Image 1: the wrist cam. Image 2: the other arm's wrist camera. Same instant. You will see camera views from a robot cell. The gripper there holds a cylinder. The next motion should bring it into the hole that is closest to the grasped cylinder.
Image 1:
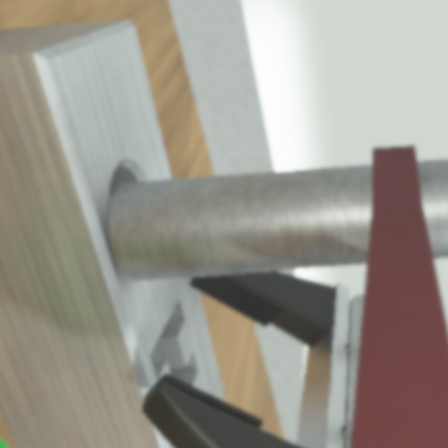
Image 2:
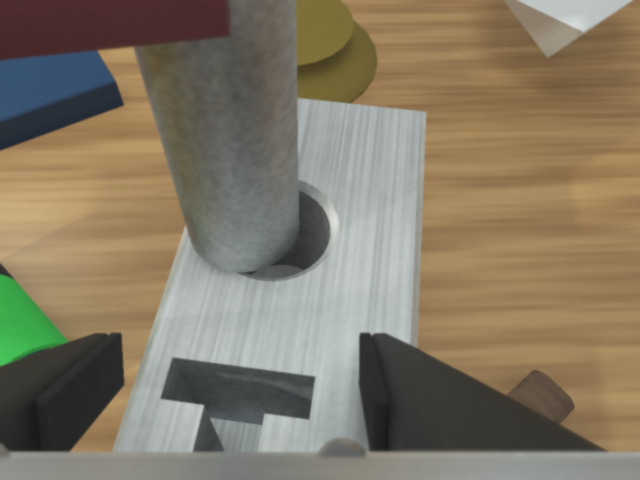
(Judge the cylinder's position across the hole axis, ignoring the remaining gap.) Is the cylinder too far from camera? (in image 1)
No
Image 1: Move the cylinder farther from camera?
Yes
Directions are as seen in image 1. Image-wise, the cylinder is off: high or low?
Low
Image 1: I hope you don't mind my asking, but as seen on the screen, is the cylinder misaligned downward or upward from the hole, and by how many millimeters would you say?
Downward, 4.2 mm
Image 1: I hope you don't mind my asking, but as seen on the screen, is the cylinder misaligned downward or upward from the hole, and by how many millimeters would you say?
Downward, 4.2 mm
